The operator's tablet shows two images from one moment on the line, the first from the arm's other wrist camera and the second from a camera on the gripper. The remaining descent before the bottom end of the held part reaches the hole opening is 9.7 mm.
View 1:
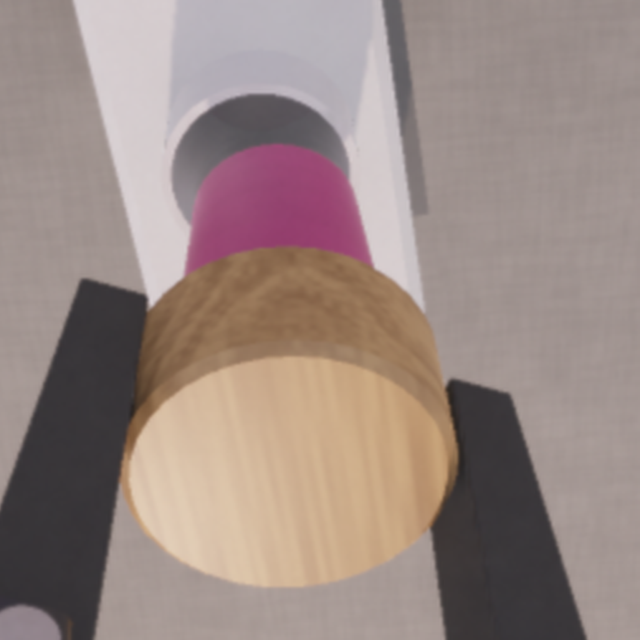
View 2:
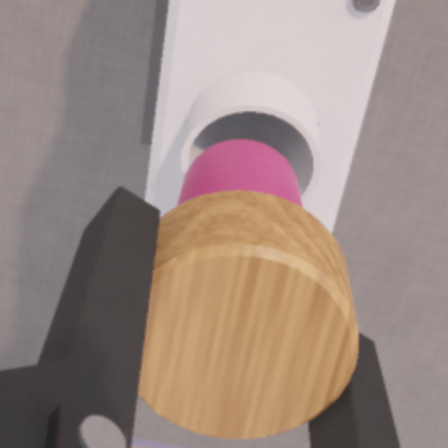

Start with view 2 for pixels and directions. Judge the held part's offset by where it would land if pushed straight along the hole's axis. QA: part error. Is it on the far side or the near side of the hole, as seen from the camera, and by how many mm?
Near side, 1.0 mm
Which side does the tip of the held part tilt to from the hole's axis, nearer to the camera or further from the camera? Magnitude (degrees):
Further, 7°
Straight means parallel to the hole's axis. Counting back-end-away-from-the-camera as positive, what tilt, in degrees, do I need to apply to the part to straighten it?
7 degrees
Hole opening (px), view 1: (260,177)
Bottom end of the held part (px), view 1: (276,216)
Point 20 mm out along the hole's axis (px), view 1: (262,253)
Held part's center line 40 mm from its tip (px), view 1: (288,455)
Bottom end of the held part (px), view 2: (240,192)
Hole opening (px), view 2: (250,166)
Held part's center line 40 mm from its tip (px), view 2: (237,337)
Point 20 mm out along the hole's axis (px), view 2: (246,235)
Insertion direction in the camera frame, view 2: [0.04, -0.58, 0.81]
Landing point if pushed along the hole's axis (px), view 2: (242,161)
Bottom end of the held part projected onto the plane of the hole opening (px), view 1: (274,181)
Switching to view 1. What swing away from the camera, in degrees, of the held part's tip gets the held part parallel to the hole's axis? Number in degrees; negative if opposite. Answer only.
7
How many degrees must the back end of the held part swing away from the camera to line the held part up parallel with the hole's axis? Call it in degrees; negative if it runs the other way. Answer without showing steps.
-7
